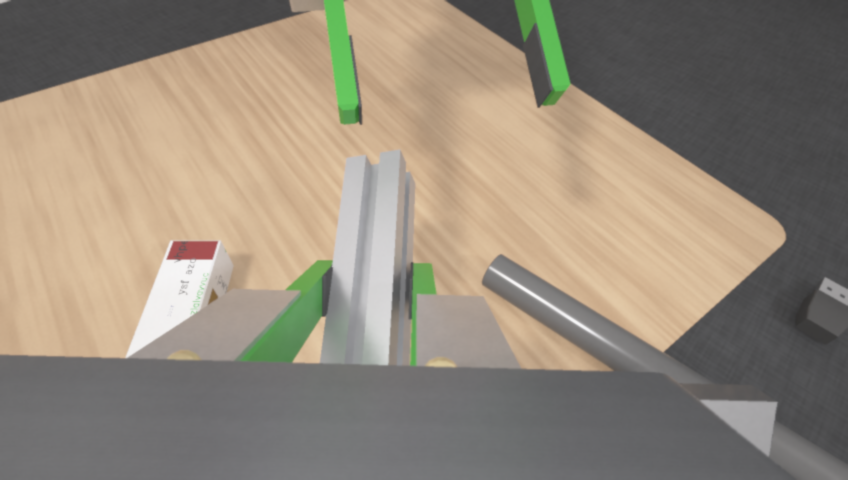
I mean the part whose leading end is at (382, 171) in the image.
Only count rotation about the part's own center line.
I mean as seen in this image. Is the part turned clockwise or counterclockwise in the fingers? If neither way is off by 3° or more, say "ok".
Counterclockwise
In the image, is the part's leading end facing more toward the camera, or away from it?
Away
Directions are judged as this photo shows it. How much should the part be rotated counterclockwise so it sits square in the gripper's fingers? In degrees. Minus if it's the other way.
-16
